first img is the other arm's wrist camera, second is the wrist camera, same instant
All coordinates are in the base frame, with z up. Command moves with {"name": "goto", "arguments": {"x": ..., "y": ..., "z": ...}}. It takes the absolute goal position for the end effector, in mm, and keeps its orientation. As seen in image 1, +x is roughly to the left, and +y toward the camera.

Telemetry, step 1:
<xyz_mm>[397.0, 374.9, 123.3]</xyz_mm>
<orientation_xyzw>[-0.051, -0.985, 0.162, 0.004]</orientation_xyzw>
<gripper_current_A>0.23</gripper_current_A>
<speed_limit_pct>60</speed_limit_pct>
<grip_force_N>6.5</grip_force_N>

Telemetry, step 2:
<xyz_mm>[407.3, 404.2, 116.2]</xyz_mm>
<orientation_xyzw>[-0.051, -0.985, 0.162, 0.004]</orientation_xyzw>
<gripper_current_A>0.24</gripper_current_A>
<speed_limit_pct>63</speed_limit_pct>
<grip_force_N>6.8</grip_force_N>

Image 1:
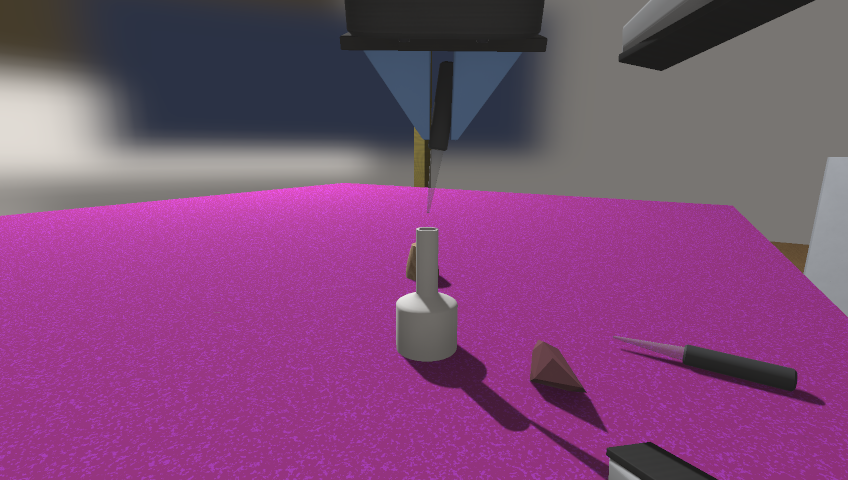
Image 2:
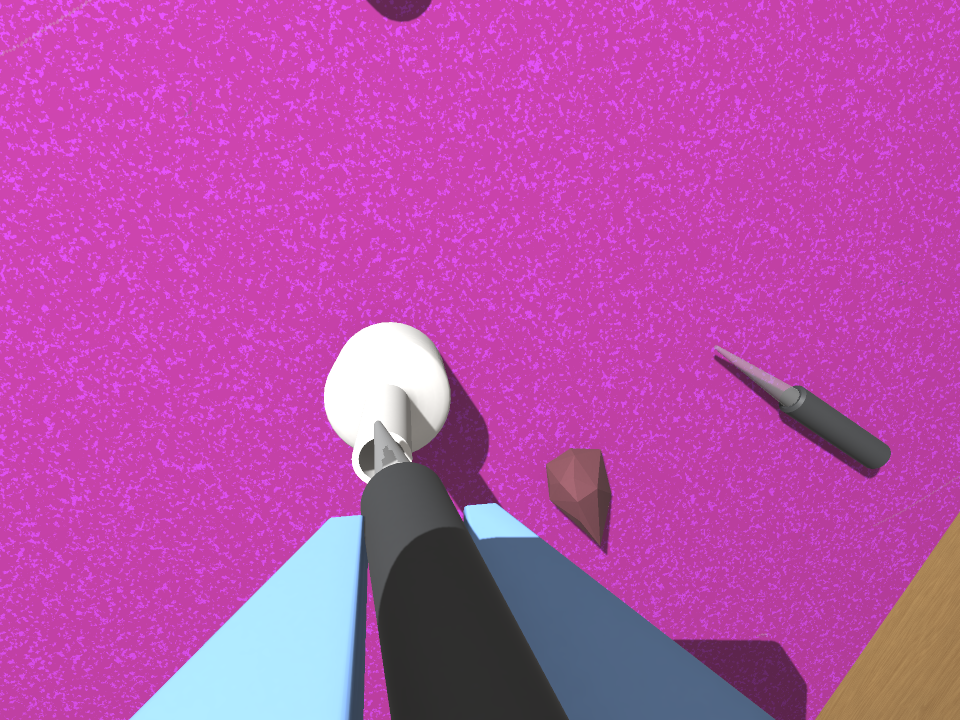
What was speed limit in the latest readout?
63%
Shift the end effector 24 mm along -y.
{"name": "goto", "arguments": {"x": 407.3, "y": 380.2, "z": 116.2}}
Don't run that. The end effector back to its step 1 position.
{"name": "goto", "arguments": {"x": 397.0, "y": 374.9, "z": 123.3}}
